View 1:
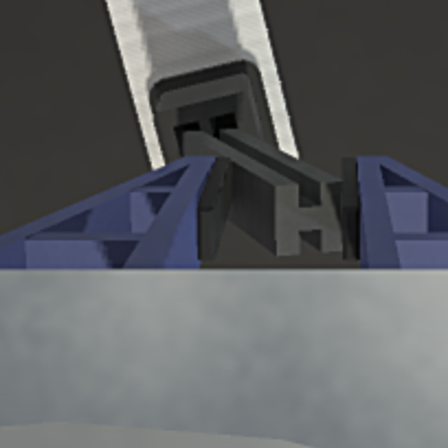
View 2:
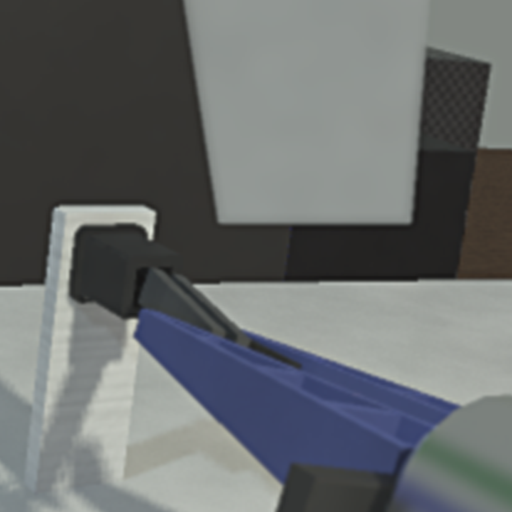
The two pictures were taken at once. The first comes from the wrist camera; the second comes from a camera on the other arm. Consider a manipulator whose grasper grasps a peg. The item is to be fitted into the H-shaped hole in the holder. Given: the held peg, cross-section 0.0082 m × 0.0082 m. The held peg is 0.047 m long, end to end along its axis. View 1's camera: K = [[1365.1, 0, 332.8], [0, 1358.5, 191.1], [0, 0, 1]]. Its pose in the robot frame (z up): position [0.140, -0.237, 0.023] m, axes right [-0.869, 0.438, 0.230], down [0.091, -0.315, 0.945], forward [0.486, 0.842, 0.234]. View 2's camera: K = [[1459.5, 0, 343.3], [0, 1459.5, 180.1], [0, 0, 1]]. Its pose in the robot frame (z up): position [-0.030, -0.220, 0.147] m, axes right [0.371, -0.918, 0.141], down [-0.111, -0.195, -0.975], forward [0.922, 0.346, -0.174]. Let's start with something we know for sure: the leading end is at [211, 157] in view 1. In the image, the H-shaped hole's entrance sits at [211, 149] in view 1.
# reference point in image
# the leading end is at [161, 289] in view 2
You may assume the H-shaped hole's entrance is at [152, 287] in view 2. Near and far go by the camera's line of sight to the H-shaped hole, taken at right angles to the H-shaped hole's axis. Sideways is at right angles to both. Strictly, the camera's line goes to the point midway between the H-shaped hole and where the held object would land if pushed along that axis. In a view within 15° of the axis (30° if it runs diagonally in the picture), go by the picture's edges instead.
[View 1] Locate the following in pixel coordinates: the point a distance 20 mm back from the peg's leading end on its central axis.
[247, 180]
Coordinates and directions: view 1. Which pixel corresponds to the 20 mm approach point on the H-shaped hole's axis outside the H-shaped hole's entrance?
[207, 178]
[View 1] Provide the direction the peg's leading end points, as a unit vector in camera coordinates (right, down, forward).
[-0.32, -0.17, 0.93]
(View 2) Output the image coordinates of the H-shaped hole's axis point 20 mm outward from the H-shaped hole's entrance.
[199, 313]
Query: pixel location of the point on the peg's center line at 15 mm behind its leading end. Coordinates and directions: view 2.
[179, 307]
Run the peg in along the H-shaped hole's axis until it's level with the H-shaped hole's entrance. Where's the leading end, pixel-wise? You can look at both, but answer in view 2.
[153, 284]
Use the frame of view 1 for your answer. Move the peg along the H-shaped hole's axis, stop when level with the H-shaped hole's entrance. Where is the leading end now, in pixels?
[212, 153]
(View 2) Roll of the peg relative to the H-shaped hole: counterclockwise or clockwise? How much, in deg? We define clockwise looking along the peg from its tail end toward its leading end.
13.3° clockwise
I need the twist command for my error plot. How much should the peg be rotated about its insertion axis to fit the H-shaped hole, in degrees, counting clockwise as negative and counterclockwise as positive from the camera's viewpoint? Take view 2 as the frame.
13.3°
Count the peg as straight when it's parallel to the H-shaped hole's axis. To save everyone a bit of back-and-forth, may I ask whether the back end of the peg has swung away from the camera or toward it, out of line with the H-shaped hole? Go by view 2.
Toward
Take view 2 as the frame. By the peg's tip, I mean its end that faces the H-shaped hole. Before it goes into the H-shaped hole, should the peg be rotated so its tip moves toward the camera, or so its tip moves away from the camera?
It should be rotated so its tip moves toward the camera.
